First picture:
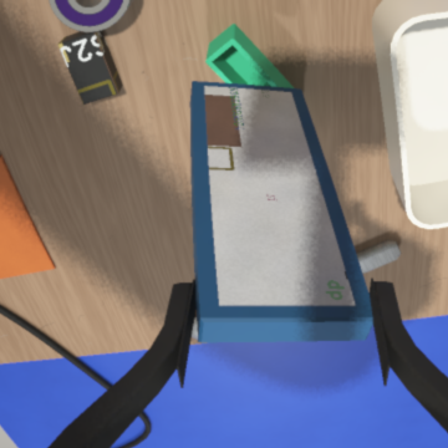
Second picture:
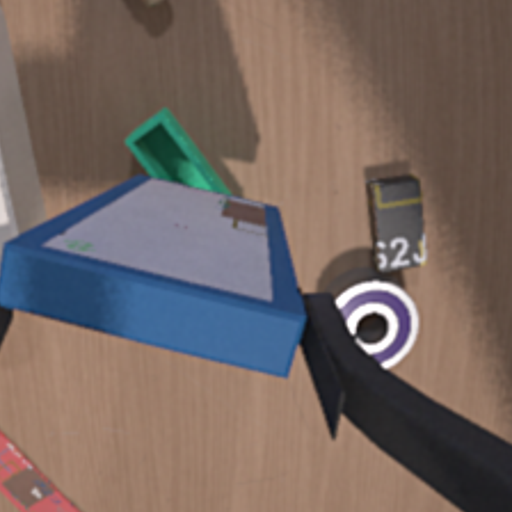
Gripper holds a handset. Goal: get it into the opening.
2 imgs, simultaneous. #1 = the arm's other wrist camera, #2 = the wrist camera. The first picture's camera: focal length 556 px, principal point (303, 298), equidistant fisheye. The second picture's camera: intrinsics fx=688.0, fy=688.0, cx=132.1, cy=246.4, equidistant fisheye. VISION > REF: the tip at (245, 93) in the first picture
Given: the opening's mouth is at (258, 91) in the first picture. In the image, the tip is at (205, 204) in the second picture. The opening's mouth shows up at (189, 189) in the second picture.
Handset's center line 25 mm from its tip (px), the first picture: (250, 123)
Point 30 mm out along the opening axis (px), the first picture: (259, 120)
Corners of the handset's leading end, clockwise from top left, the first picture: (193, 81), (298, 89), (295, 106), (192, 99)
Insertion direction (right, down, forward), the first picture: [-0.09, -0.70, 0.71]
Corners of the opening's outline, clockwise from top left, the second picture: (132, 142), (160, 121), (245, 235), (217, 254)
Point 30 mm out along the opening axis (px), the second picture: (187, 209)
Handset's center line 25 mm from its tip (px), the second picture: (199, 215)
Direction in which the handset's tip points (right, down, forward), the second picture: [0.18, -0.19, 0.97]
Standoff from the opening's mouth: 9.2 mm
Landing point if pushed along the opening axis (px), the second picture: (205, 198)
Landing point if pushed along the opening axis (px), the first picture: (245, 85)
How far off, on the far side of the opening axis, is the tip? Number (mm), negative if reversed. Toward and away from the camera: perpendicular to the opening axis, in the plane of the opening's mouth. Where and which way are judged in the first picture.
-3.1
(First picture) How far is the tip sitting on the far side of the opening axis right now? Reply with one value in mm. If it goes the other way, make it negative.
-3.1
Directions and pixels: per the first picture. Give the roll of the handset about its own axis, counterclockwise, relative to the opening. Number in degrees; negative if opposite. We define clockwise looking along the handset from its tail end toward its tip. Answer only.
42
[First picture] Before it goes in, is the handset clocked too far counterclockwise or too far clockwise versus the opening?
counterclockwise
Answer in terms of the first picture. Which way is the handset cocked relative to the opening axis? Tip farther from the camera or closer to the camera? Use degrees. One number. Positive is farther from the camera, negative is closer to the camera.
-6
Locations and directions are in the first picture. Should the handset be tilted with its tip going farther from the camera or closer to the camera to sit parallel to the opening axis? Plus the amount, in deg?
6° farther
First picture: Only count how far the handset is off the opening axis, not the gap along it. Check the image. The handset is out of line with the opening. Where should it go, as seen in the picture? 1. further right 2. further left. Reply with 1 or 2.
1
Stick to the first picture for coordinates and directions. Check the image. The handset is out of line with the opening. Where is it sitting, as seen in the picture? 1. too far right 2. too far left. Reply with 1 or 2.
2
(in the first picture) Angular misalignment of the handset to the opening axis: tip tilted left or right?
Left
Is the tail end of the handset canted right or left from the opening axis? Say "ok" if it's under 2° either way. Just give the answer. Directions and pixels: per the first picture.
Right
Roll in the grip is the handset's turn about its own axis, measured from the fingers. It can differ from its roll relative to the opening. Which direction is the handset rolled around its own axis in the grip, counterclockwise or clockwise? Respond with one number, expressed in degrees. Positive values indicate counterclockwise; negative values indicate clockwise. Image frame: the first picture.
-10
